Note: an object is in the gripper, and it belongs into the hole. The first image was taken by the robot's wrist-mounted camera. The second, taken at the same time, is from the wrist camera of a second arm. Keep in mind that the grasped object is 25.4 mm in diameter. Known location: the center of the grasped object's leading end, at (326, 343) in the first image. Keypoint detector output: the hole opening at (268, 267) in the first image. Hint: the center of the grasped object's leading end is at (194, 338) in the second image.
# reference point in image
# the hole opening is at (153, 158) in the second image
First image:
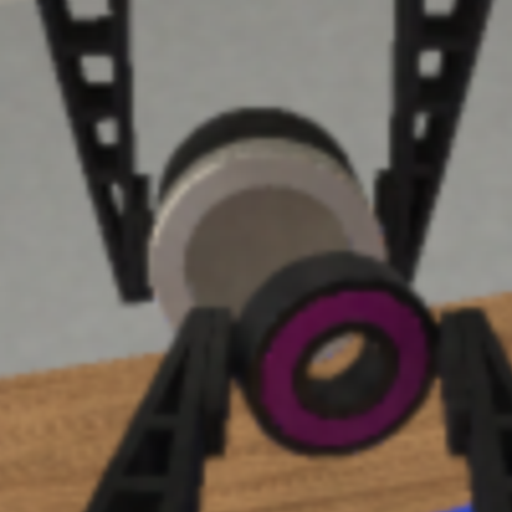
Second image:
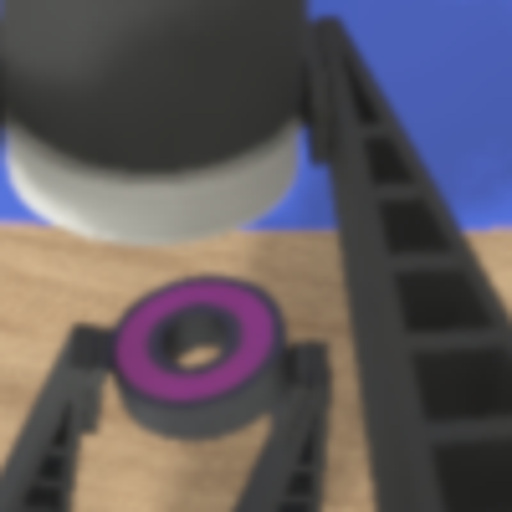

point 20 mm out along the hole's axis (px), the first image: (277, 319)
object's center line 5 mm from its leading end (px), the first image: (339, 361)
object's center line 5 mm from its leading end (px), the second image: (201, 361)
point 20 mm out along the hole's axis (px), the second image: (153, 280)
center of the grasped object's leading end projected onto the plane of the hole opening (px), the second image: (199, 161)
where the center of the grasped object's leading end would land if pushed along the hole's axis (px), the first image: (305, 262)
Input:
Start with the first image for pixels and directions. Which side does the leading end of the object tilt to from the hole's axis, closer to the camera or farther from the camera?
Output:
closer
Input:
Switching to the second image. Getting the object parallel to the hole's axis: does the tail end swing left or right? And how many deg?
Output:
left, 13°
